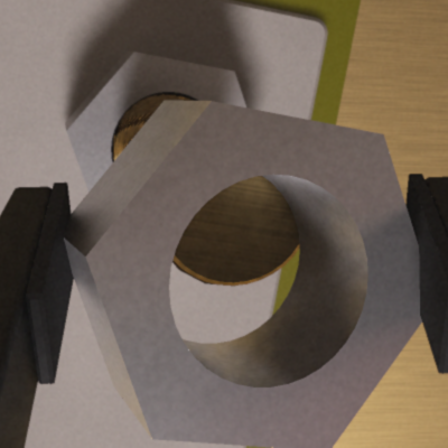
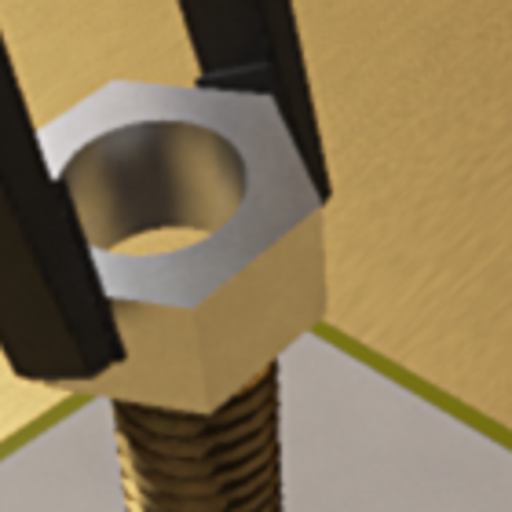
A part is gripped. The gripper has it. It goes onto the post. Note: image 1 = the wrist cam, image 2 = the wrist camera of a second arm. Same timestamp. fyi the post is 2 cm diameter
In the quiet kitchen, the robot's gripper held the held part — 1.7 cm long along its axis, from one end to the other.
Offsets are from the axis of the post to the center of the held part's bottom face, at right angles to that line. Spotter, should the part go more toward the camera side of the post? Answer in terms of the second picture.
Yes

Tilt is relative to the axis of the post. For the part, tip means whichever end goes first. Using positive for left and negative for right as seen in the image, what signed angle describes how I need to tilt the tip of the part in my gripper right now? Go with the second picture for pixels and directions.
3°

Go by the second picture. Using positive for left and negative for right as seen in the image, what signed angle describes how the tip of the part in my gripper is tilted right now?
-3°

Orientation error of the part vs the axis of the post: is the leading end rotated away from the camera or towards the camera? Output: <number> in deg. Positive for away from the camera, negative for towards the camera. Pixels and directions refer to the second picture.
8
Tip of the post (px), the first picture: [235, 206]
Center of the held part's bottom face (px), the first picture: [216, 253]
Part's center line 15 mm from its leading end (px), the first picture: [264, 277]
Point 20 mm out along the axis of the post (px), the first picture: [276, 241]
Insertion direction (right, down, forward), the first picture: [-0.18, -0.09, 0.98]
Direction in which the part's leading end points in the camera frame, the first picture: [-0.32, -0.03, 0.95]
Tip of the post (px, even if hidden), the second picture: [190, 338]
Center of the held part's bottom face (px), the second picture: [168, 292]
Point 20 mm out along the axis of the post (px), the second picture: [178, 191]
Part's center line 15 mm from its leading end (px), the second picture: [152, 198]
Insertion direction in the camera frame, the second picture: [0.07, 0.79, 0.61]
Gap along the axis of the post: 2.6 mm
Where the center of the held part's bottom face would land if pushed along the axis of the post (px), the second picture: [170, 310]
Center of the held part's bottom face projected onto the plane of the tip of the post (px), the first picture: [212, 248]
